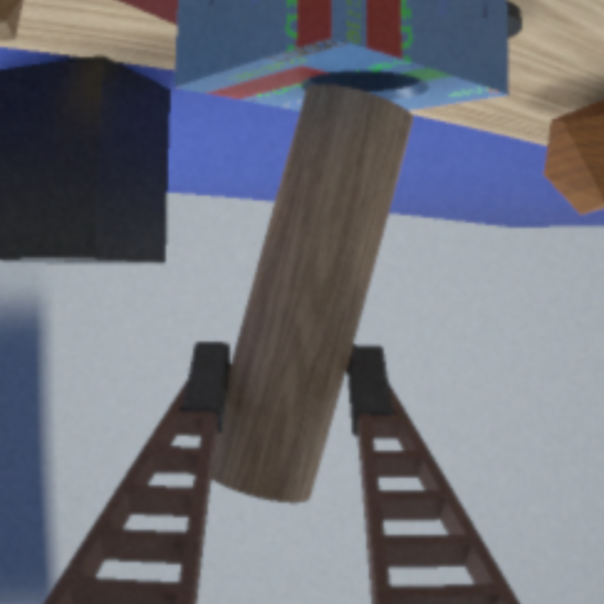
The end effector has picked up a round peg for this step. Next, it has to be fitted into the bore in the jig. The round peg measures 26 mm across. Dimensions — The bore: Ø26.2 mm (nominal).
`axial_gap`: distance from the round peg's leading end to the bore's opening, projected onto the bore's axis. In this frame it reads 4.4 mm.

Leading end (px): (359,104)
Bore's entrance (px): (364,86)
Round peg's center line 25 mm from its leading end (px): (332,207)
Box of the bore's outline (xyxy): [308, 72, 420, 99]
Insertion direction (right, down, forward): [0.02, -1.00, -0.06]
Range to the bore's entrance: 18.9 cm
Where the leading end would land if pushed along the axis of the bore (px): (359,86)
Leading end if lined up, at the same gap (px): (364,105)
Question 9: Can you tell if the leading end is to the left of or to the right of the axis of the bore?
Left
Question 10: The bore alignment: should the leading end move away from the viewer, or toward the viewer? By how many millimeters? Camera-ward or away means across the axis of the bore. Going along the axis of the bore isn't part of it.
Hard to tell from this view: probably between 5 mm toward and 6 mm away. I'd look again from closer, or from another side.
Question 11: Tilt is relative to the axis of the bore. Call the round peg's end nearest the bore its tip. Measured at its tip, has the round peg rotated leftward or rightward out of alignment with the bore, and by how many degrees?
Rightward, 14°
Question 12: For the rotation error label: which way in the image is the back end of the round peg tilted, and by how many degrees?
Left, 14°
